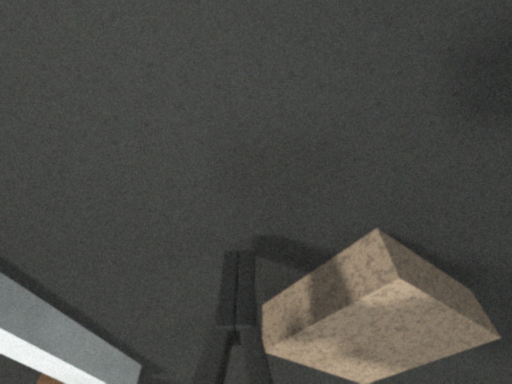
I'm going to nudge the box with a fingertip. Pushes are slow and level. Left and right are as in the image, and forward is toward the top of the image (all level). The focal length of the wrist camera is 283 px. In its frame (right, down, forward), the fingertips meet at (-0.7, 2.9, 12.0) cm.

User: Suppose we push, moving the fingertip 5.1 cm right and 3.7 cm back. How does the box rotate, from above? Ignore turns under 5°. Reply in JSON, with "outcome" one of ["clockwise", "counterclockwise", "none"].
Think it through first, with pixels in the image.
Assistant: The push goes from (240, 260) to (344, 307).
In the image, it goes mostly right.
The center of mass is at (369, 319).
The push's line passes through the center of mass.
Pushing right, through the center of mass, slides it with almost no turn.
Answer: {"outcome": "none"}
